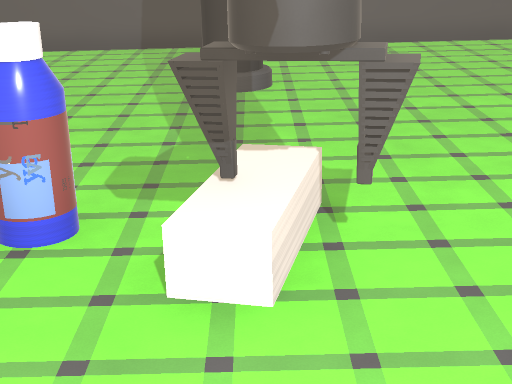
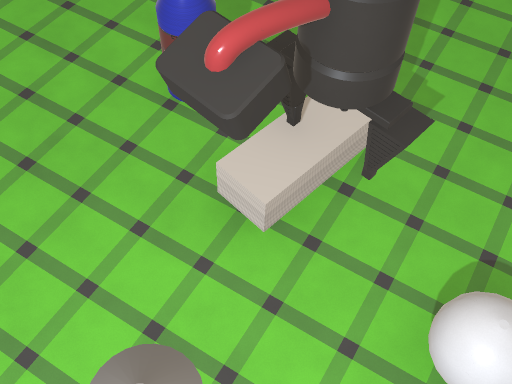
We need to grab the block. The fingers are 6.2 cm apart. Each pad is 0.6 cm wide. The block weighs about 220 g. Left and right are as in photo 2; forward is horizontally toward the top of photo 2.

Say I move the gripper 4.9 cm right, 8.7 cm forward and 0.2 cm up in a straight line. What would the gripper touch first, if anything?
Nothing
